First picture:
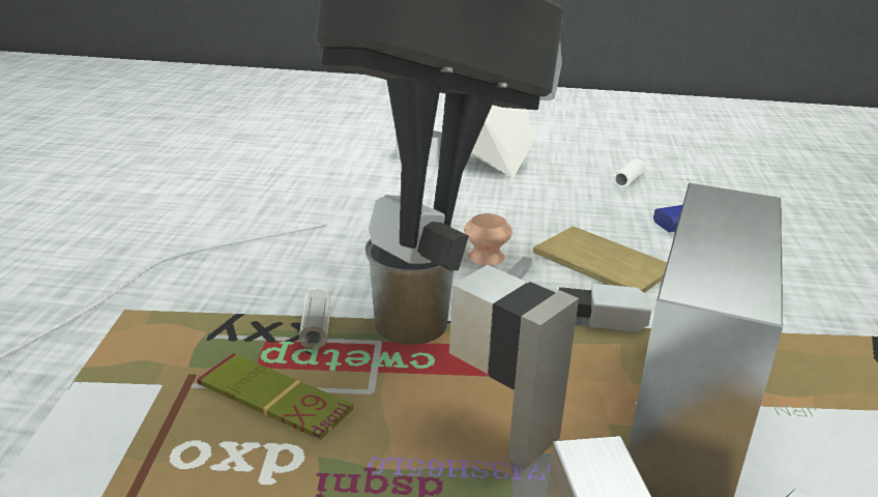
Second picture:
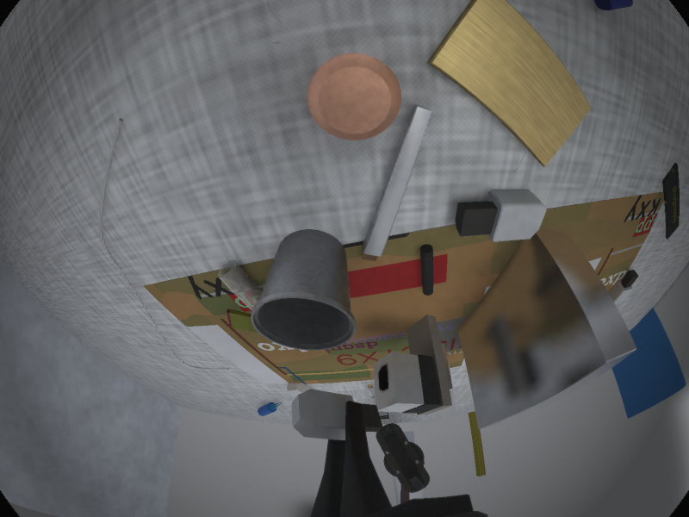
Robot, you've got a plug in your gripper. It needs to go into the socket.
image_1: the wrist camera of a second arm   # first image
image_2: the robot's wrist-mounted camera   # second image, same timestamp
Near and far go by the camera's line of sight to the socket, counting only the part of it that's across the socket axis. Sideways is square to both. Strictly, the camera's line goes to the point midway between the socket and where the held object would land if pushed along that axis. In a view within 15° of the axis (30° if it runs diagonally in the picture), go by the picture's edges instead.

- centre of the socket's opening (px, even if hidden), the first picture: (467, 314)
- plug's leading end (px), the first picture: (456, 253)
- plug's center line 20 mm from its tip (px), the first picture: (420, 235)
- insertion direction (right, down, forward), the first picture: [0.75, 0.33, -0.58]
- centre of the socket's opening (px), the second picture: (383, 378)
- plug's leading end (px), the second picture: (375, 419)
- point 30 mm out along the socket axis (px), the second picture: (335, 371)
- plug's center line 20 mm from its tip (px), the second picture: (342, 417)
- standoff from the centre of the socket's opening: 6.1 mm
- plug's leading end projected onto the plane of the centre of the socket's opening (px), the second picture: (385, 420)
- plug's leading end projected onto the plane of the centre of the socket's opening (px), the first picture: (469, 258)

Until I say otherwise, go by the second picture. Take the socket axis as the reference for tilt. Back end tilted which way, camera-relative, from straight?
Toward the camera.

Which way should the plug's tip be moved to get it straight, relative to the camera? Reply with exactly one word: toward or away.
toward

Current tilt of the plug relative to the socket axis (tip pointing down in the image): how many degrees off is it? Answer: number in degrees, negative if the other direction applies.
1

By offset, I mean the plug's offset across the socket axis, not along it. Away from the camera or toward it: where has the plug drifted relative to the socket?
Toward it

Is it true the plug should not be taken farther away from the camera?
No

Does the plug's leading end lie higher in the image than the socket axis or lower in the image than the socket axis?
lower

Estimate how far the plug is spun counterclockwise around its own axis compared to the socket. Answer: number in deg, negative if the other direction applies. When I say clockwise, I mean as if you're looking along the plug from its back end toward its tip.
20

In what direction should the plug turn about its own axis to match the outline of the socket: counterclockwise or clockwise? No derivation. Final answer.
clockwise

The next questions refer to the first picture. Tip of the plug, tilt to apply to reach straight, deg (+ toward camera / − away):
-3°

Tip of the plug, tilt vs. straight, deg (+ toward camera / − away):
3°
